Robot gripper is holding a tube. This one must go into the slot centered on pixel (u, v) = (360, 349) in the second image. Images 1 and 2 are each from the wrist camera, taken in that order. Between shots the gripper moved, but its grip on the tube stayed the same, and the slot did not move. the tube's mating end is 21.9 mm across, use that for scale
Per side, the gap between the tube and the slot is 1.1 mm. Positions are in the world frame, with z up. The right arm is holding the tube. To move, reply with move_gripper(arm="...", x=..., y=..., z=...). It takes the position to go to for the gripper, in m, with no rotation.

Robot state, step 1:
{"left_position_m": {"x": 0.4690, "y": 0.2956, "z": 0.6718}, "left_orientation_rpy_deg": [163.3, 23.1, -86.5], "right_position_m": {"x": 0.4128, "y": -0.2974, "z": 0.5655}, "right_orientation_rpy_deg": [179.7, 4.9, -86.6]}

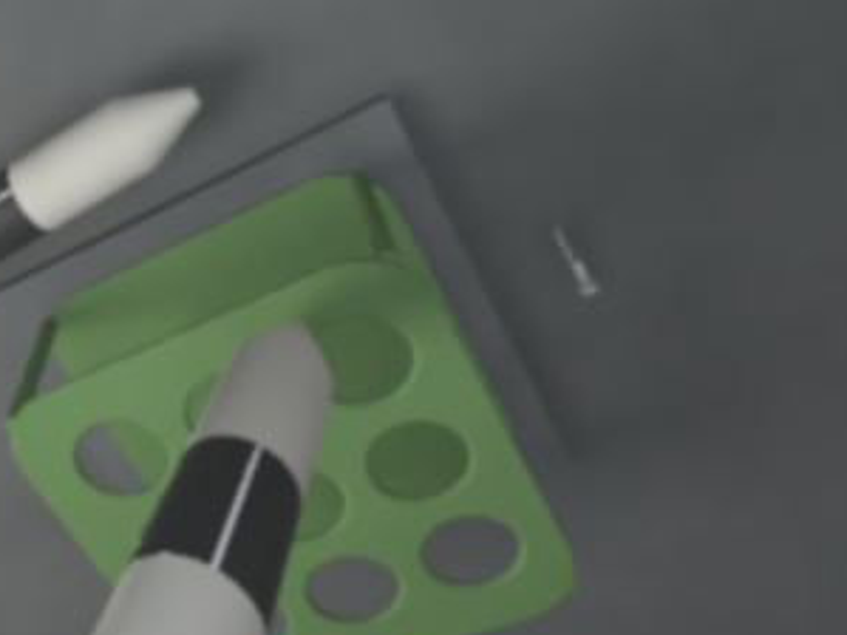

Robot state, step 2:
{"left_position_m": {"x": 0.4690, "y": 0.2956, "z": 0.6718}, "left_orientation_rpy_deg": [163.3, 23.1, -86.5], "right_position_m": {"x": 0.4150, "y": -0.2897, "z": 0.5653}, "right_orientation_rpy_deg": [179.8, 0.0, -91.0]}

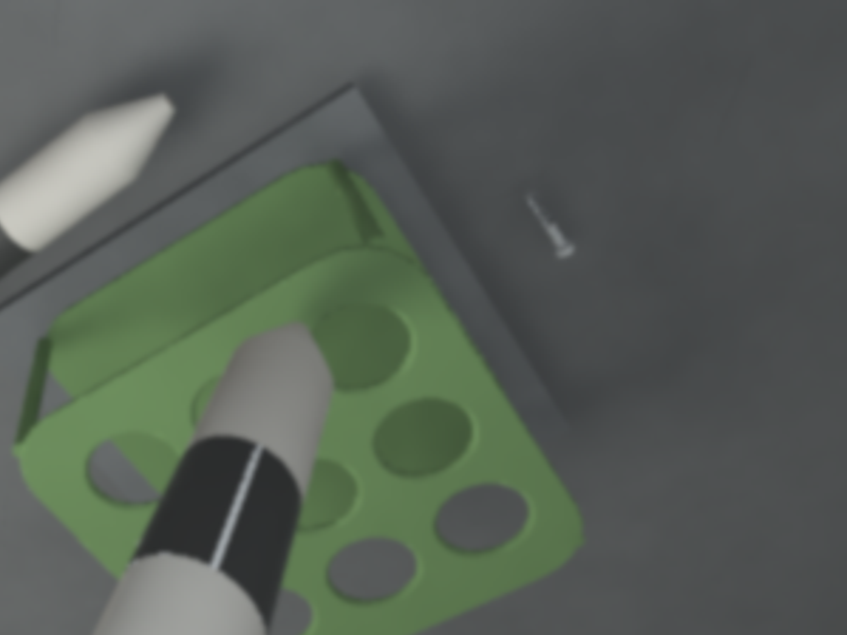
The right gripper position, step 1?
{"x": 0.4128, "y": -0.2974, "z": 0.5655}
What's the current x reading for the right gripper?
0.4150
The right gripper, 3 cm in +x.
move_gripper(arm="right", x=0.4450, y=-0.2897, z=0.5653)
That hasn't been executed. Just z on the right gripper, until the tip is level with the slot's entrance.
move_gripper(arm="right", x=0.4150, y=-0.2897, z=0.5619)
